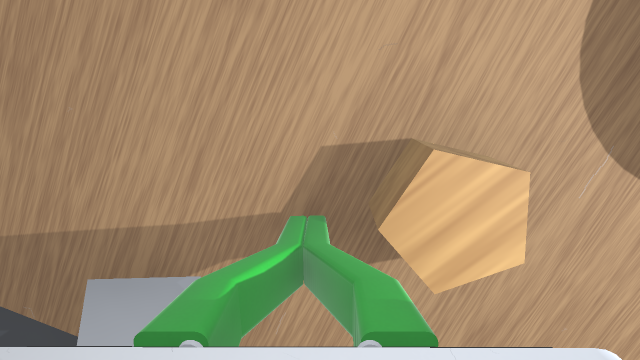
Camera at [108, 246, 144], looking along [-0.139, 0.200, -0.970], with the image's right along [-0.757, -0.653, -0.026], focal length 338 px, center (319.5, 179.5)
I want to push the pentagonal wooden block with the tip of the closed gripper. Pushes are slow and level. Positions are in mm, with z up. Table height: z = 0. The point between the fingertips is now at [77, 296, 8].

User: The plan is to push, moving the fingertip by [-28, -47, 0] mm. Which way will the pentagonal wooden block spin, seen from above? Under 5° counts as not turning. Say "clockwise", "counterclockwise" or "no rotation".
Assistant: clockwise

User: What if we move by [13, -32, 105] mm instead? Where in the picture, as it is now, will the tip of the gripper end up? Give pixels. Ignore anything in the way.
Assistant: [350, 338]

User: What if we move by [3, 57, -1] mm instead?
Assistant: [224, 313]

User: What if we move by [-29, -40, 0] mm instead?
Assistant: [421, 209]

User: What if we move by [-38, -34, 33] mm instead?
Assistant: [453, 272]

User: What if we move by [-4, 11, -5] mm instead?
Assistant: [299, 253]
